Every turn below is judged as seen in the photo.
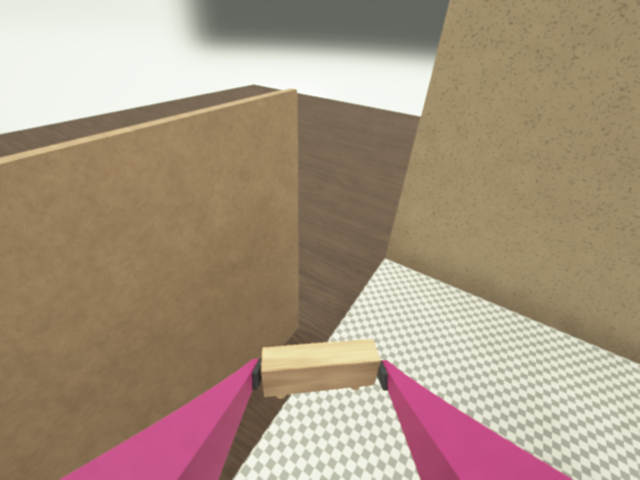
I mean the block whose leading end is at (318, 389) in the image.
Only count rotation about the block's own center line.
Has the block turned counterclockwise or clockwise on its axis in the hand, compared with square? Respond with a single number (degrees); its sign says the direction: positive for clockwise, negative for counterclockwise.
-8

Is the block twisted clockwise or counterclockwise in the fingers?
Counterclockwise
